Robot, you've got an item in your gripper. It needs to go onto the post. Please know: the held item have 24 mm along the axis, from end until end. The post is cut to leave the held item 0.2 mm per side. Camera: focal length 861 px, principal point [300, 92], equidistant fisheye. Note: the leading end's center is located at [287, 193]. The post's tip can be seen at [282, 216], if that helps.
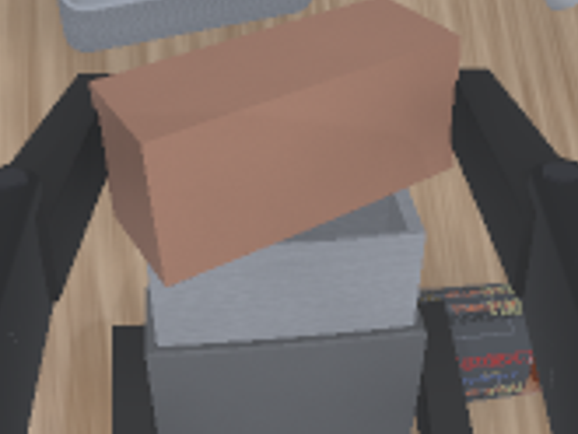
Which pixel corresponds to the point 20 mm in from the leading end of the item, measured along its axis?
[281, 81]
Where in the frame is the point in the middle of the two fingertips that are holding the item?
[283, 104]
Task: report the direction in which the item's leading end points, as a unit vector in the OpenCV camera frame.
[0.04, 0.87, 0.49]
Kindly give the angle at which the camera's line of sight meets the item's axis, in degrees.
54 degrees
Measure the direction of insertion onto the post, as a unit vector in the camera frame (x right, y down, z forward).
[-0.01, 0.87, 0.48]
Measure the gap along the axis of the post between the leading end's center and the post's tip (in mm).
11.5 mm
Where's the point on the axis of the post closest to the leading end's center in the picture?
[282, 160]
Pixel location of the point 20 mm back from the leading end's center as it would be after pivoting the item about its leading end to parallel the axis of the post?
[288, 81]
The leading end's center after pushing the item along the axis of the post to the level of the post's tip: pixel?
[287, 250]
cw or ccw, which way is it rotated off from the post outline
ccw
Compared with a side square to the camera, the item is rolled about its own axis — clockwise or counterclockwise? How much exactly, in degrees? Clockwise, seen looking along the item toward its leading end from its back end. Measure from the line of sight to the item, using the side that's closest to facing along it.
Counterclockwise, 29 degrees
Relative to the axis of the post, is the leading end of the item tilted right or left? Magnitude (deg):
Right, 3 degrees
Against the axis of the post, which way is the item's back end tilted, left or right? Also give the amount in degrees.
Left, 3 degrees
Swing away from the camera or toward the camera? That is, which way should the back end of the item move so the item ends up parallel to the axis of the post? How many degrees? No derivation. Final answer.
0 degrees
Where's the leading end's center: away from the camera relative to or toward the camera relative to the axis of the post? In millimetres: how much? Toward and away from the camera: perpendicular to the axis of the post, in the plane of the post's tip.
Toward, 9.4 mm
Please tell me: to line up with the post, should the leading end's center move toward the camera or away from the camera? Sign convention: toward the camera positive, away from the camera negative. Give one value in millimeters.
-9.4
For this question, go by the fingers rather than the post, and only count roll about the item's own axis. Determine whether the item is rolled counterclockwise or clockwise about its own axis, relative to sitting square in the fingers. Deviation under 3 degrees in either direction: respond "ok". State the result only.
Counterclockwise
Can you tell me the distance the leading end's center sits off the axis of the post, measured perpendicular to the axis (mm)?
9.5 mm
